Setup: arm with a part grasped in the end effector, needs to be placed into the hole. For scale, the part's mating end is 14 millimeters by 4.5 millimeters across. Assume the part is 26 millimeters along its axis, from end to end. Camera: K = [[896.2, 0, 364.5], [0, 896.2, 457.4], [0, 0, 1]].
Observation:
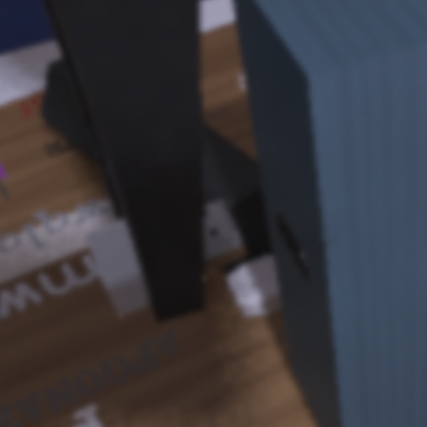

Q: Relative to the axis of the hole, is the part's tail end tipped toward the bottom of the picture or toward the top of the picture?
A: Down
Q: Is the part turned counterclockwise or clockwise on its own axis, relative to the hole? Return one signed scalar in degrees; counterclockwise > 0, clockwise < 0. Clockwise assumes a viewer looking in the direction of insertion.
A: +1
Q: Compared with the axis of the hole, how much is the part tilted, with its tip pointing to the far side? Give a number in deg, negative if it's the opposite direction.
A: -3
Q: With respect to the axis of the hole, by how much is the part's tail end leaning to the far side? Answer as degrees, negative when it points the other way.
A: +3
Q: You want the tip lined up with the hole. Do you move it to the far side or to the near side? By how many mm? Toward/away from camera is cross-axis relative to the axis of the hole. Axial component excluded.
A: Can't tell exactly from this view: probably between 14.0 mm to the near side and 0.0 mm. A closer look or another angle would help.
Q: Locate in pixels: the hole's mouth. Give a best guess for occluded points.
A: [292, 244]
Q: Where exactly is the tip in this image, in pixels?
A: [233, 223]
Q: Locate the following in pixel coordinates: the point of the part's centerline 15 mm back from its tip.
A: [158, 253]
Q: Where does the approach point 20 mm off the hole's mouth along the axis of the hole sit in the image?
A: [188, 277]
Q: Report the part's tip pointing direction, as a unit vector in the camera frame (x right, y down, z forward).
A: [0.91, -0.40, 0.12]
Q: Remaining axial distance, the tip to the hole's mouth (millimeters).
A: 8.1 mm
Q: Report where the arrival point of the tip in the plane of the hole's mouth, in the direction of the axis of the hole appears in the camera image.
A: [273, 211]
